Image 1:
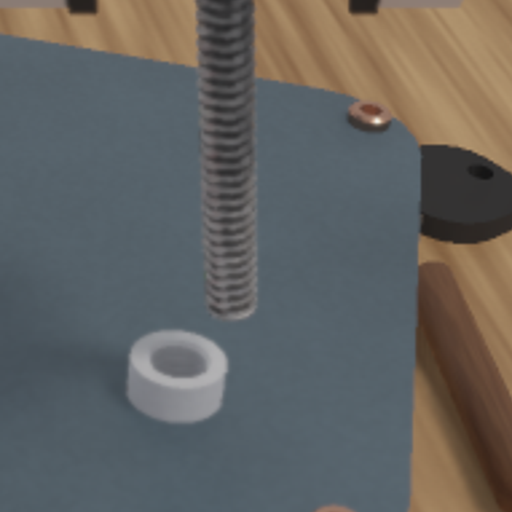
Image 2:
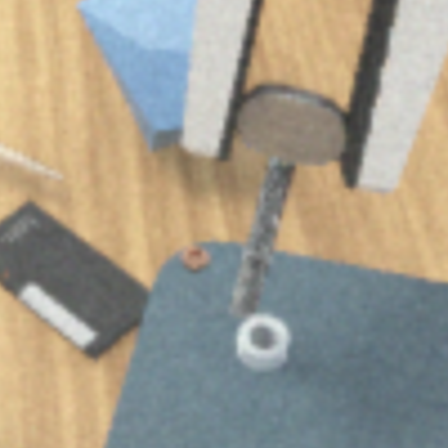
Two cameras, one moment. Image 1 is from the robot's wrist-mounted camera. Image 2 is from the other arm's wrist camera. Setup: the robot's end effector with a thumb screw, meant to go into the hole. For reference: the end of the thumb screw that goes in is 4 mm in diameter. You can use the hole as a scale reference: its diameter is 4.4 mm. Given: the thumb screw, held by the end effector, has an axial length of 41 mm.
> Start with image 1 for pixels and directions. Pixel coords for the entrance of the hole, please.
[178, 358]
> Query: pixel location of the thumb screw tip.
[230, 306]
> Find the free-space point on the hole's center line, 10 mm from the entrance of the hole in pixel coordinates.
[193, 248]
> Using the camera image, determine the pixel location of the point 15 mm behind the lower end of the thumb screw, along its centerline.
[227, 139]
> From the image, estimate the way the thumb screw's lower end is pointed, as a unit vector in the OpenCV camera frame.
[0.00, 0.64, 0.76]
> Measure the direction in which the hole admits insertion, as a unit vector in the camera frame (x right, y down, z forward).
[-0.14, 0.72, 0.68]
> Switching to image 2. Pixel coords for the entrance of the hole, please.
[263, 336]
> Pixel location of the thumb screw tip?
[242, 311]
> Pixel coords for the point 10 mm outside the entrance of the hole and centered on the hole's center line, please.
[266, 293]
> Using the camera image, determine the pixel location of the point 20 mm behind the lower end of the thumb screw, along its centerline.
[269, 211]
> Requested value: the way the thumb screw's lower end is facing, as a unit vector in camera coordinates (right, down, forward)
[-0.16, 0.84, 0.51]
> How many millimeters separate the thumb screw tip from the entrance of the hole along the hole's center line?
5 mm
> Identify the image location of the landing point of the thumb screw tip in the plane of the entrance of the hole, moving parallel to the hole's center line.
[241, 333]
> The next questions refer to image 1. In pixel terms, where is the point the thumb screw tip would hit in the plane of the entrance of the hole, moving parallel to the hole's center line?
[222, 363]
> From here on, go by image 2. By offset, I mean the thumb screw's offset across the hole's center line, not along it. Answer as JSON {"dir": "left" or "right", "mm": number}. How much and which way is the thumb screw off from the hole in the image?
{"dir": "left", "mm": 3}
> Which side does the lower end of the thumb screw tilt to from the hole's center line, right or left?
left
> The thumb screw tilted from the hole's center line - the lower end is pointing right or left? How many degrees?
8° left
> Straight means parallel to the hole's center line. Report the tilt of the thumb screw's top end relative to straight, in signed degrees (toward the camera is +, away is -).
-7°
